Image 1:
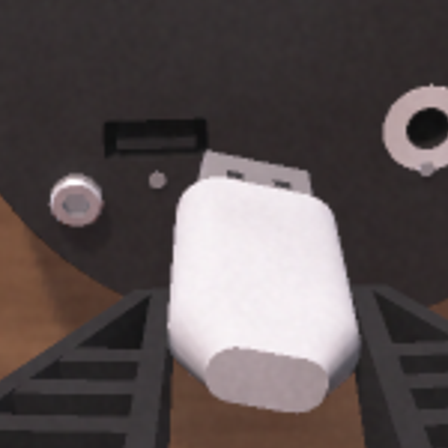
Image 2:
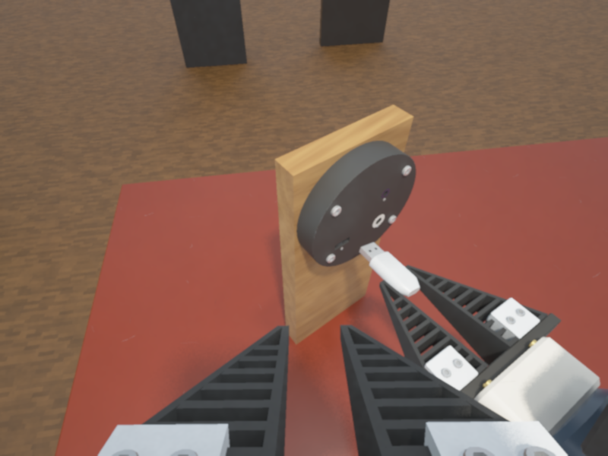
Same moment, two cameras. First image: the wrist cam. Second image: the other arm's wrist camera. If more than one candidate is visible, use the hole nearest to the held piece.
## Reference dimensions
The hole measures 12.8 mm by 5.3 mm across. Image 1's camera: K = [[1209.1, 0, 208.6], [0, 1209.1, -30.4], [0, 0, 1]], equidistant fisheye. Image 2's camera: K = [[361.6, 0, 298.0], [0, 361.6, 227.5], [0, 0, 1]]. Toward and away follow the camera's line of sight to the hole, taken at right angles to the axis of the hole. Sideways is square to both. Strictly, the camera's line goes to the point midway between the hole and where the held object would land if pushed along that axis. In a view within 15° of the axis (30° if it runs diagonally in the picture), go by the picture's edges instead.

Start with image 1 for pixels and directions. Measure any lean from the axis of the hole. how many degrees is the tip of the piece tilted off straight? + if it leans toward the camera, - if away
-4°
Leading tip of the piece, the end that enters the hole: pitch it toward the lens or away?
Toward the lens
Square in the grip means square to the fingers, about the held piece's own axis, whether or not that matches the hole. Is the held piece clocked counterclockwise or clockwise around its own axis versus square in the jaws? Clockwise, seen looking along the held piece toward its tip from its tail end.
clockwise
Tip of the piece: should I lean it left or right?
Left.
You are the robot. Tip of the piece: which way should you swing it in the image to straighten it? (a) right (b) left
b
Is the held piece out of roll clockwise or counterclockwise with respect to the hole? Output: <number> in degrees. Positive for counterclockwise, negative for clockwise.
-14
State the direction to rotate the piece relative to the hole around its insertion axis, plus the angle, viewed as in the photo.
counterclockwise, 14°
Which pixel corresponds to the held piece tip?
[252, 178]
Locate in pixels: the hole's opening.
[156, 139]
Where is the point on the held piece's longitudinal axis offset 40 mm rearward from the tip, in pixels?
[265, 363]
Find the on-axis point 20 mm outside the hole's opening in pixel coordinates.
[157, 216]
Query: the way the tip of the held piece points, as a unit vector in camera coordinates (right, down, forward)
[0.01, -0.22, 0.97]
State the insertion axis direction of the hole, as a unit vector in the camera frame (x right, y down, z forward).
[-0.05, -0.28, 0.96]
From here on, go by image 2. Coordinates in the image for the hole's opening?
[342, 243]
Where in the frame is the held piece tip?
[366, 246]
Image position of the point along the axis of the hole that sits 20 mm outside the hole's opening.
[363, 263]
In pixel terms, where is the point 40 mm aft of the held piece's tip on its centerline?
[410, 288]
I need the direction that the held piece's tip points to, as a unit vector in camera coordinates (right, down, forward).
[-0.55, -0.59, 0.59]
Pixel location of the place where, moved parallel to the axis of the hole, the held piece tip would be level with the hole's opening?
[354, 235]
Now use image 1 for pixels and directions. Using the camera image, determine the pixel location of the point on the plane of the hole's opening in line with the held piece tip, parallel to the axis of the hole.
[244, 136]
